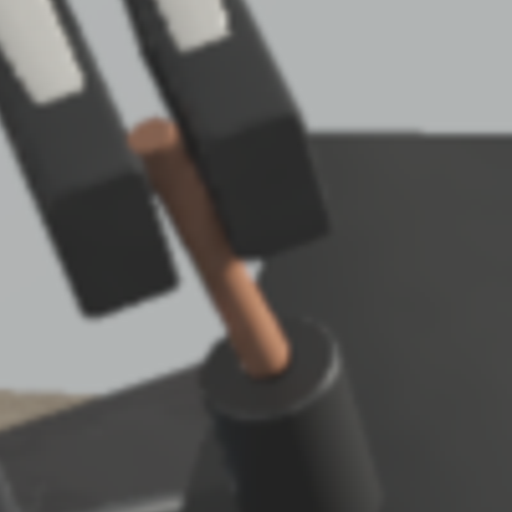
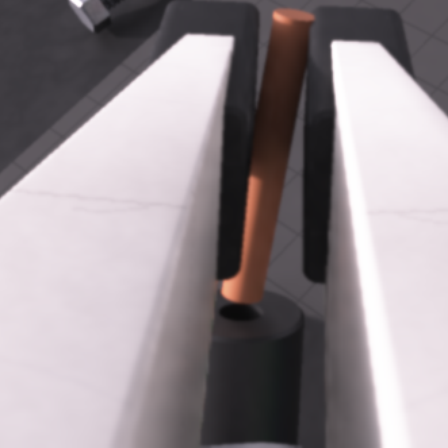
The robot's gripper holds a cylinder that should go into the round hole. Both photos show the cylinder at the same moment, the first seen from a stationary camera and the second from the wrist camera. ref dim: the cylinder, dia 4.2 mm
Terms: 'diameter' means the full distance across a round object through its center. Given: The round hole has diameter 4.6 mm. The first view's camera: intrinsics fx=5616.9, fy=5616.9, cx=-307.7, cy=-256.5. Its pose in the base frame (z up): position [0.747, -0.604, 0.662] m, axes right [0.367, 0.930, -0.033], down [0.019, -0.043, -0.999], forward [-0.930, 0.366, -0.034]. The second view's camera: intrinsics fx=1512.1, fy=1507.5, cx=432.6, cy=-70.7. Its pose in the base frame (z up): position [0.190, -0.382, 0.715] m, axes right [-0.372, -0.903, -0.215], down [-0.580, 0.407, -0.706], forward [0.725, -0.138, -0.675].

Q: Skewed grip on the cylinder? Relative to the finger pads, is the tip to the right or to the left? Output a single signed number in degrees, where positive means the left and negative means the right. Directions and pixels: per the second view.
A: 7

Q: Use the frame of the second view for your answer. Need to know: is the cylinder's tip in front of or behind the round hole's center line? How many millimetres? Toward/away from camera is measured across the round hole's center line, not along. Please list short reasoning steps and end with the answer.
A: The second view: tip at (242, 294), round hole at (240, 311)
The first view: tip at (266, 358), round hole at (267, 364)
Let g be the gap along the axis, d the offset away from the second view's camera, and s the offset to the right in the second view
s ≈ 0.1 mm
In the second view it looks 1.8 mm out along the axis: 0.91 g + 0.41 d = 1.8
In the first view it looks 0.5 mm out along the axis: 0.73 g - 0.68 d - 0.07 s = 0.5
Solving: g = 1.6 mm, d = 0.9 mm
=> behind, 0.9 mm

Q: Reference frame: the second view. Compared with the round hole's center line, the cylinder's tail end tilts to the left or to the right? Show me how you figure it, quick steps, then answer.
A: Tip at (242, 294)
30 mm back along its center line: (294, 18)
If it were straight, that would be at (255, 13)
The difference has a component of 38.7 px to the right
At about 9.98 px/mm, that's 38.7 / 9.98 = 3.9 mm
Its tail end leans asin(3.9 / 30) = 7° that way, so its tip points to the left
=> right
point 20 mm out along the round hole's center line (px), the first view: (219, 208)
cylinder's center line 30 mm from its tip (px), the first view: (151, 137)
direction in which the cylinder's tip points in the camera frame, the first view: [0.40, 0.72, 0.57]
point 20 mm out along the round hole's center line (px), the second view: (249, 126)
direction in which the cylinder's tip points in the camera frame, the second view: [-0.19, 0.97, 0.16]
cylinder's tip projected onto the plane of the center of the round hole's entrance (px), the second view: (241, 308)
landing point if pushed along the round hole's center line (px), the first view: (269, 370)
